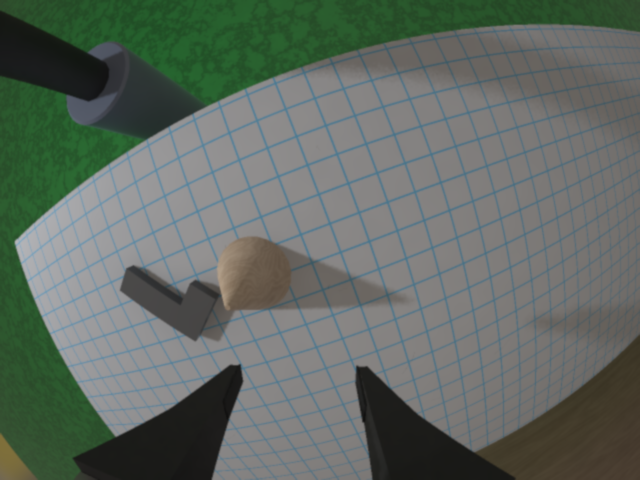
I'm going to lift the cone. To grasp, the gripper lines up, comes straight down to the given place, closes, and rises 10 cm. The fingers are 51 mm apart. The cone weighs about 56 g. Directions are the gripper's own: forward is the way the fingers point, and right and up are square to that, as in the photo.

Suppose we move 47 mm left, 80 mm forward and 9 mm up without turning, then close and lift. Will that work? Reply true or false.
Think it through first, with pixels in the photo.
Open fingertips: (205, 293) and (274, 295)
Their height above the table: 51 mm
Way in: clear.
The fingers overlap it by 25 mm from their tips.
Width at the pads: 23 mm
Once gripped, the pads press on it about 20° from head-on.
Weight: about 56 g
Center of mass: (247, 281), 0 mm horizontally from the middle of where it's gripped
The pads can hold that.
Answer: true
